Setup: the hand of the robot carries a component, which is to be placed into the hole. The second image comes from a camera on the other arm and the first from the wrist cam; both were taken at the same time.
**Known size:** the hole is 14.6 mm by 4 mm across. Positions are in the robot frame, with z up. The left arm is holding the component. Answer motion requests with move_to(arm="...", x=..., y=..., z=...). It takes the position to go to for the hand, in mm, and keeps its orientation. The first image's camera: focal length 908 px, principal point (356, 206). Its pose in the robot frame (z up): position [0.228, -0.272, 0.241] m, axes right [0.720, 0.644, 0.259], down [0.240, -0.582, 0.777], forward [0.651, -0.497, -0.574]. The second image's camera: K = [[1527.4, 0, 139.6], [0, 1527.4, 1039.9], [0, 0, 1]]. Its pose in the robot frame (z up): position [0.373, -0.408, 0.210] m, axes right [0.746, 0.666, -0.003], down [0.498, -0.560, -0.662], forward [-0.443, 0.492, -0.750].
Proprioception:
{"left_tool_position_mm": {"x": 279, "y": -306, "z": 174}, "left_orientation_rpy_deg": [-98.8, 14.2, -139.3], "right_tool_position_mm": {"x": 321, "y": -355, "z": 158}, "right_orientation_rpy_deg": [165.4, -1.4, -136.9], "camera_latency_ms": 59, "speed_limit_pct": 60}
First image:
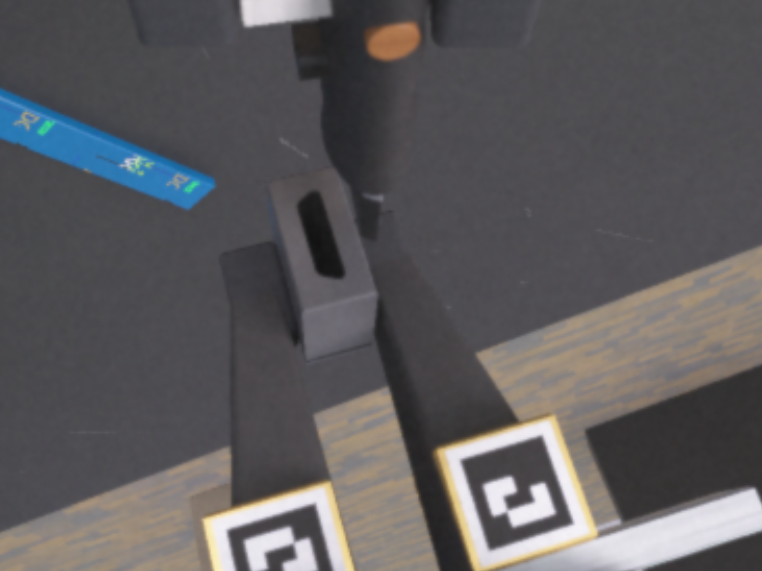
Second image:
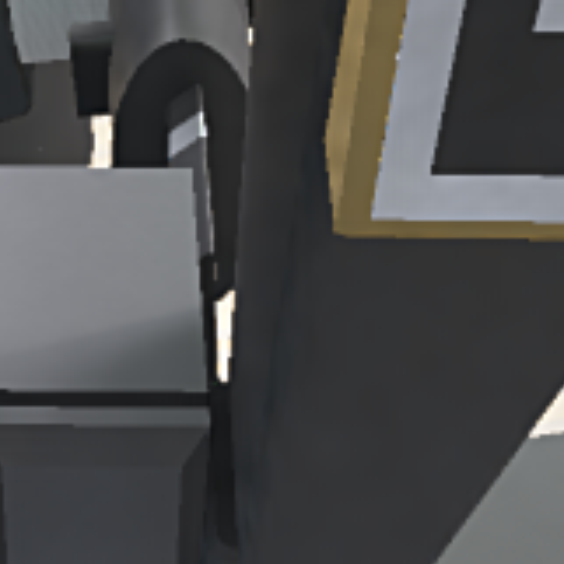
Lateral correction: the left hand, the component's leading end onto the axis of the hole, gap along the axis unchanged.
move_to(arm="left", x=274, y=-311, z=176)
